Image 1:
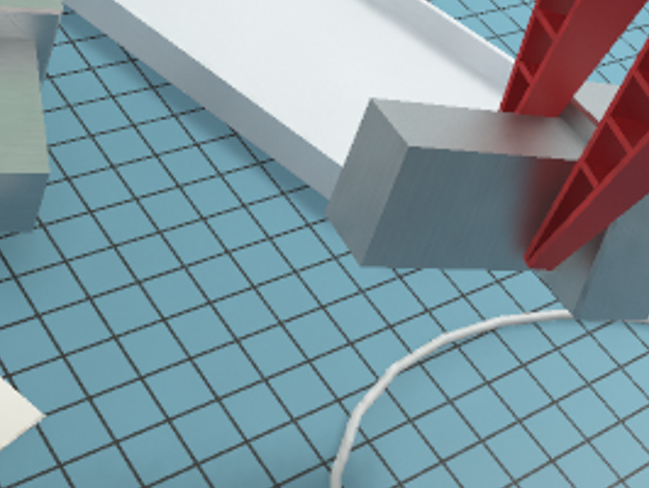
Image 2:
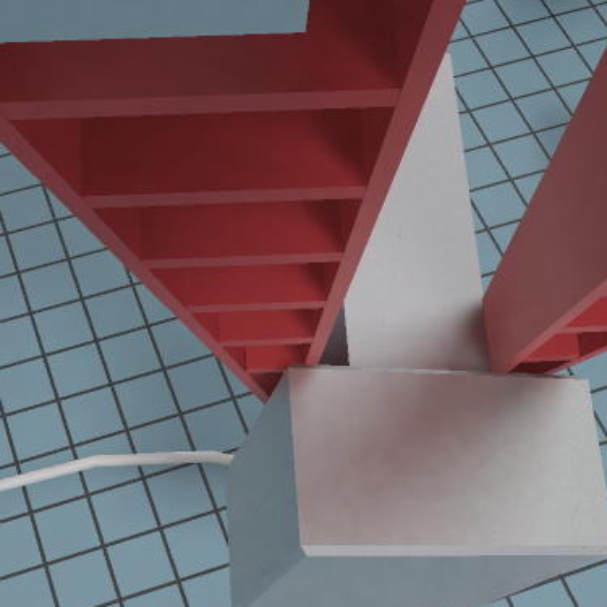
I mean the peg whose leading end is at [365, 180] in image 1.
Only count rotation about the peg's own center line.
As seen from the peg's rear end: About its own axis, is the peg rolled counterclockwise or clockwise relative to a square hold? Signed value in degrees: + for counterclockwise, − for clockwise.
-11
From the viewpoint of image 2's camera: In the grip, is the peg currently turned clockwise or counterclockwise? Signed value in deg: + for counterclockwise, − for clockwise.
-11
